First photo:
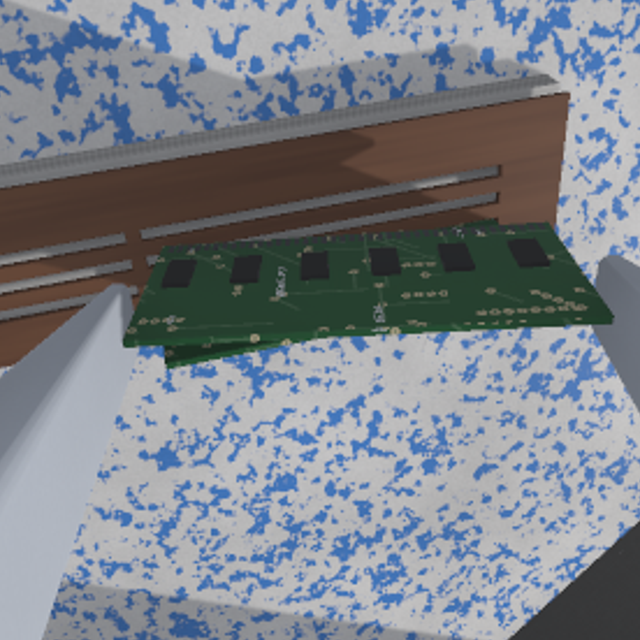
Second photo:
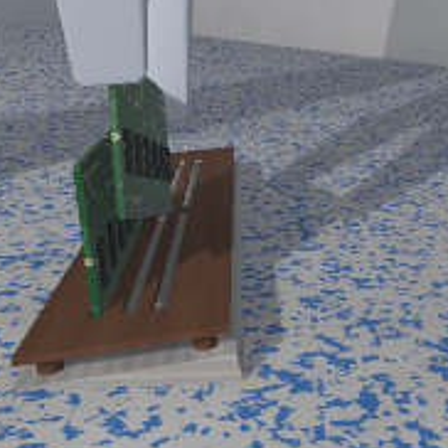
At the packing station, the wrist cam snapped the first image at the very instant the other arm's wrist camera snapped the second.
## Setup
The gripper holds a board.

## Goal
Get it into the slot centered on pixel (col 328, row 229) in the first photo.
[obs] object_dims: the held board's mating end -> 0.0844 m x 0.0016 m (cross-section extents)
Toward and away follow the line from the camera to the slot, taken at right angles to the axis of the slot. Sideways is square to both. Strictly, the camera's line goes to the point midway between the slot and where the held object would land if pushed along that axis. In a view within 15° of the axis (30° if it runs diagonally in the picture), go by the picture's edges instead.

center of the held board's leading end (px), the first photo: (350, 237)
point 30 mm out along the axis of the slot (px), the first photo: (367, 286)
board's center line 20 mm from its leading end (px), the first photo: (354, 279)
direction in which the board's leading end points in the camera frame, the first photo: [0.06, -0.53, 0.84]
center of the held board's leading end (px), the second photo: (151, 215)
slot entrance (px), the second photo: (149, 251)
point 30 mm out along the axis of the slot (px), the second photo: (136, 145)
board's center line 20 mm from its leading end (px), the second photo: (145, 142)
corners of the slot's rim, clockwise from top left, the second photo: (158, 211), (167, 210), (134, 309), (121, 311)
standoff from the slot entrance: 10.6 mm
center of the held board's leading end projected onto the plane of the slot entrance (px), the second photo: (155, 253)
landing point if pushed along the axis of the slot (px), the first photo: (337, 219)
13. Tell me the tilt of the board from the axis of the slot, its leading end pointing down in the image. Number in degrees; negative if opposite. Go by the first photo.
-1
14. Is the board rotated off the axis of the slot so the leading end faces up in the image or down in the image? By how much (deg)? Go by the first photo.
1° up
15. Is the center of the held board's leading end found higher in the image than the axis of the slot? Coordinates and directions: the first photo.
yes
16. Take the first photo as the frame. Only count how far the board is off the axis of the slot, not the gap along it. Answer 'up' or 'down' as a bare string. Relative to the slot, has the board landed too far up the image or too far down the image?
up
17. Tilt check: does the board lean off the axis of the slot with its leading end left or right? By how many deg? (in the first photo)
14° right
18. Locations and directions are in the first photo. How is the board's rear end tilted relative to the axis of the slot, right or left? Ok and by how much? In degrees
14° left
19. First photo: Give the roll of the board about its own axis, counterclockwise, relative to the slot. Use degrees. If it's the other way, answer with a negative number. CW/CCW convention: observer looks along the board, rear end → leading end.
-1
